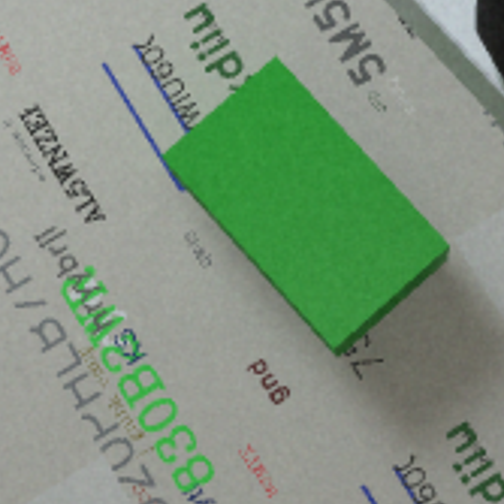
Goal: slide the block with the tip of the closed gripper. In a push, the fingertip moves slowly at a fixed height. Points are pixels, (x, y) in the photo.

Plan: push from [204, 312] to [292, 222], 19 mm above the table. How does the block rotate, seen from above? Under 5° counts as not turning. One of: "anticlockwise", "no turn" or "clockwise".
no turn
